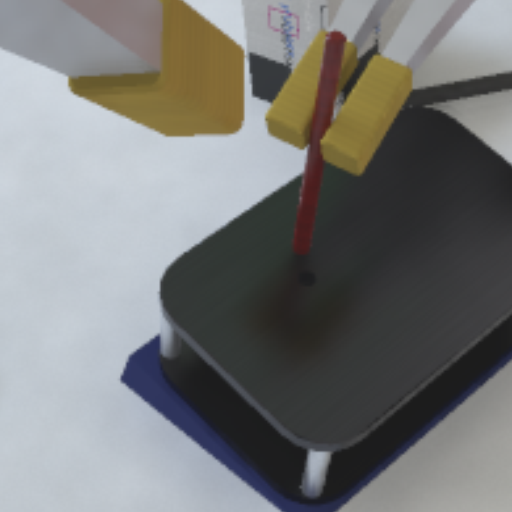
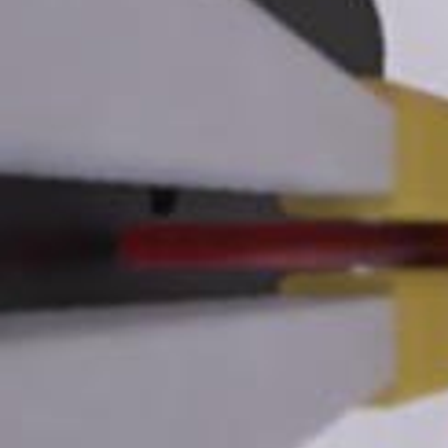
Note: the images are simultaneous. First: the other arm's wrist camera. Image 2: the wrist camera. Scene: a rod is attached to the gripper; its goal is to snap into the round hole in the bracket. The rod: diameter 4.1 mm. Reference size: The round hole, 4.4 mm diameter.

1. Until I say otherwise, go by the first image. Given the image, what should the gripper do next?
Swing the rod's tail end 5 degrees to the near side, pivoting on its leading end. Move the rod 2.5 mm right and 6.8 mm to the near side. Then push it straight in.
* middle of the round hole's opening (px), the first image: (306, 278)
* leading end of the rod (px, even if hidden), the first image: (300, 249)
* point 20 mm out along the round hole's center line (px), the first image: (316, 225)
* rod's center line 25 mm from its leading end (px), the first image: (313, 173)
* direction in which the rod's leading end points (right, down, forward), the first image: [-0.18, 0.60, 0.78]
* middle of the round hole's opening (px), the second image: (161, 195)
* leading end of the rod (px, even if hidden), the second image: (131, 244)
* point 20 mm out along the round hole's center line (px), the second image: (323, 185)
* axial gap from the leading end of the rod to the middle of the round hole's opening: 1.5 mm
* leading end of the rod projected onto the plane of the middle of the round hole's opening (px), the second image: (119, 244)
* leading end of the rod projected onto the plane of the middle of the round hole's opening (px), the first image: (300, 253)

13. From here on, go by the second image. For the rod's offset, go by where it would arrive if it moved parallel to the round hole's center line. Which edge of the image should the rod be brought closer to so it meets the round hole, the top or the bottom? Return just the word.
top
